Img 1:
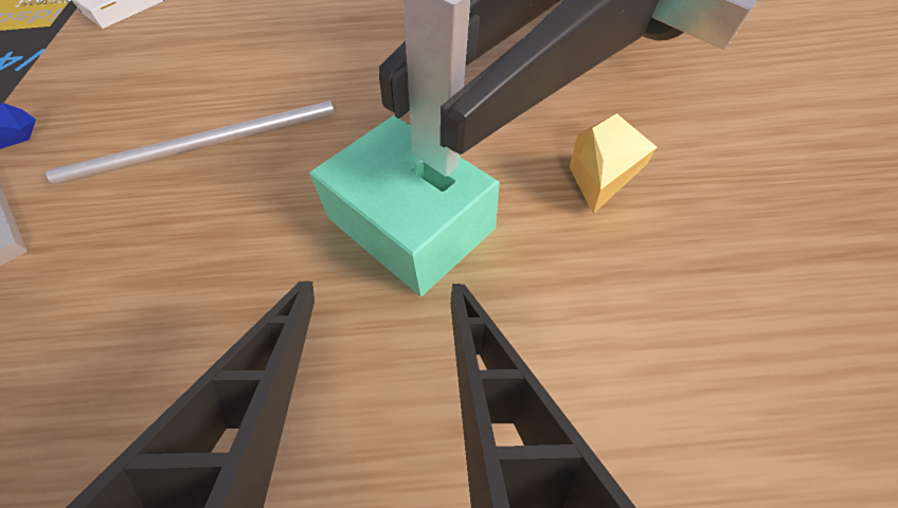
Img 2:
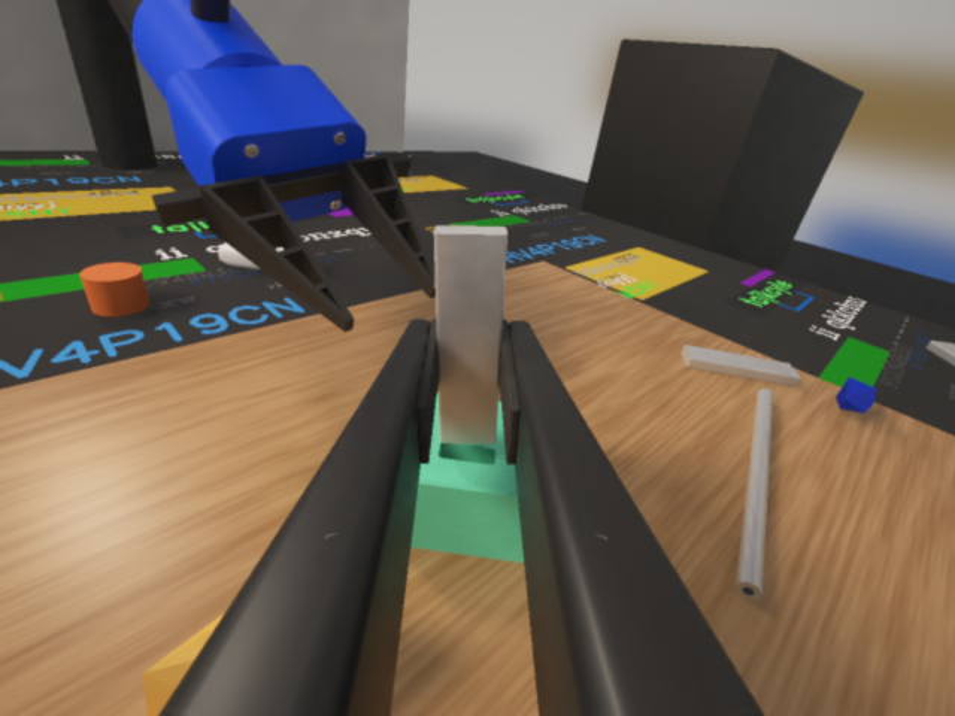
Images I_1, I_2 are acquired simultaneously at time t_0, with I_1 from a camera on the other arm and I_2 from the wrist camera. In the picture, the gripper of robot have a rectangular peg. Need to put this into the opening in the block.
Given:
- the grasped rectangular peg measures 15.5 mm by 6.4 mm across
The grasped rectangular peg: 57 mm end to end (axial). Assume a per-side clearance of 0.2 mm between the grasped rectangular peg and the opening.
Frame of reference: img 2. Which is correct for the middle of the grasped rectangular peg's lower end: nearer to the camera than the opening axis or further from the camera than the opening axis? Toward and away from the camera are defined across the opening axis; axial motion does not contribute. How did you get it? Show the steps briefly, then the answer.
Img 2: tip at [468, 435], opening at [467, 452]
Img 1: tip at [434, 159], opening at [433, 175]
Let g be the gap along the axis, d the offset away from img 2's camera, and s the offset to the right in img 2
s ≈ -0.5 mm
In img 2 it looks 4.6 mm out along the axis: 0.74 g + 0.67 d = 4.6
In img 1 it looks 5.1 mm out along the axis: 0.7 g - 0.46 d + 0.55 s = 5.1
Solving: g = 7.1 mm, d = -0.9 mm
Answer: Nearer
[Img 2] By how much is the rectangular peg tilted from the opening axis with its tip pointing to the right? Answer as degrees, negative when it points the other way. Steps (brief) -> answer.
Tip at [468, 435]
50 mm back along its center line: [470, 261]
If it were straight, that would be at [494, 263]
The difference has a component of 23.7 px to the left
At about 4.5 px/mm, that's 23.7 / 4.5 = 5.3 mm
Its top leans asin(5.3 / 50) = 6° that way, so its tip points to the right
Answer: +6
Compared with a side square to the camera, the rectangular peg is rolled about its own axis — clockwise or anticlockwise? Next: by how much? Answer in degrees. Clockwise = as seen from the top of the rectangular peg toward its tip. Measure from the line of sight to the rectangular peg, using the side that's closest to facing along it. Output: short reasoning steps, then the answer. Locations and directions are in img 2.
Across its tip, its midline runs from [440, 435] to [496, 436]
Square to the camera, that would run from [440, 435] to [496, 436]
So it's rolled about 0°
Answer: 0 deg
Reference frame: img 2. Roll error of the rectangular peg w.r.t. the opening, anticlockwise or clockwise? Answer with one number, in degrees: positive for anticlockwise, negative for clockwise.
+4
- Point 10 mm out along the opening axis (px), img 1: [430, 153]
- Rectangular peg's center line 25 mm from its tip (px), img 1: [435, 100]
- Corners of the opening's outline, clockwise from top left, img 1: [410, 169], [423, 159], [456, 180], [442, 192]
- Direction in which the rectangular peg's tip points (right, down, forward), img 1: [-0.03, 0.49, 0.87]
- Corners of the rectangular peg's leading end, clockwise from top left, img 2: [440, 428], [495, 428], [496, 443], [439, 443]
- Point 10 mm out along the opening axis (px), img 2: [471, 425]
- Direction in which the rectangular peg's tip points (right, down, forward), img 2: [-0.02, 0.86, 0.51]
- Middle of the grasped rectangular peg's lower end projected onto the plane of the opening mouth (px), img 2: [465, 454]
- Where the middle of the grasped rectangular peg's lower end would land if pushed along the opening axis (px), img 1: [436, 174]
